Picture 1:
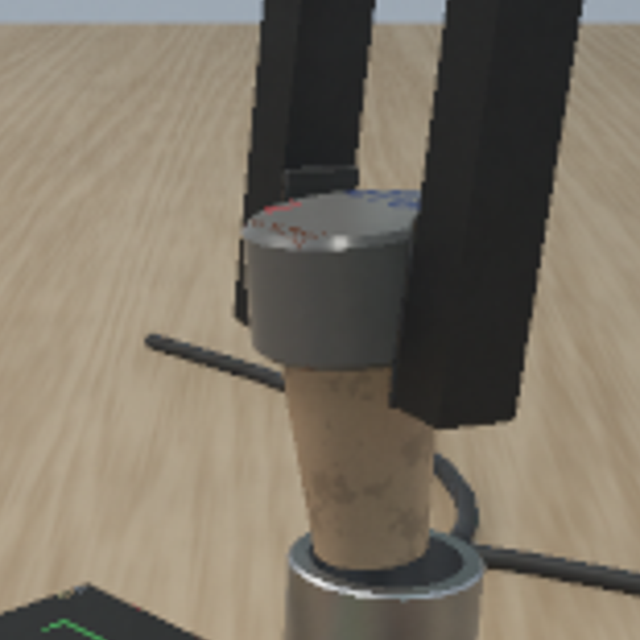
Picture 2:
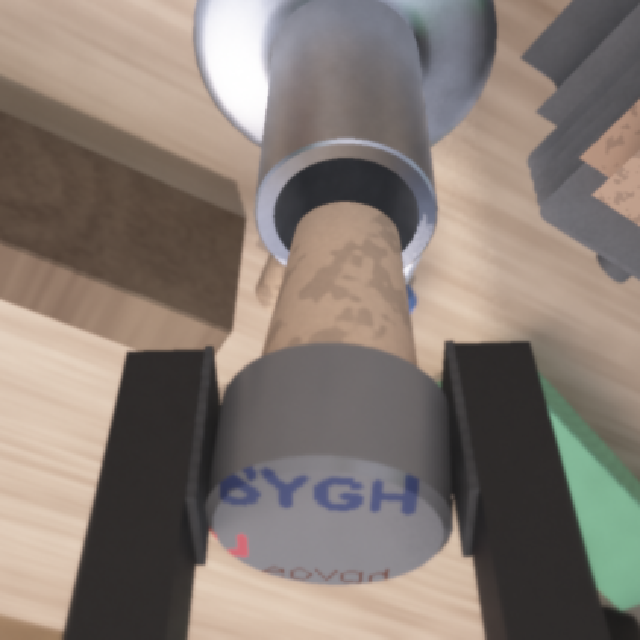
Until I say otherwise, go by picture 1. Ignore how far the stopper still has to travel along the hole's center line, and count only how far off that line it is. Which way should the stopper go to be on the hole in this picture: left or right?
right
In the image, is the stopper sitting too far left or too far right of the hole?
Left
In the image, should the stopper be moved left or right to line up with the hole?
Right
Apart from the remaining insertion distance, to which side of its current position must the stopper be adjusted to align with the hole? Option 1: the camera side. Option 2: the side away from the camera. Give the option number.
2
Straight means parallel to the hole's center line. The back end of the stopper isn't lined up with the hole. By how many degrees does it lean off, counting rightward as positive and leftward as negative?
-6°
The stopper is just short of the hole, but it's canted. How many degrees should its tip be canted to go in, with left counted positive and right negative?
+6°
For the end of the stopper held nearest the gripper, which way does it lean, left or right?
left
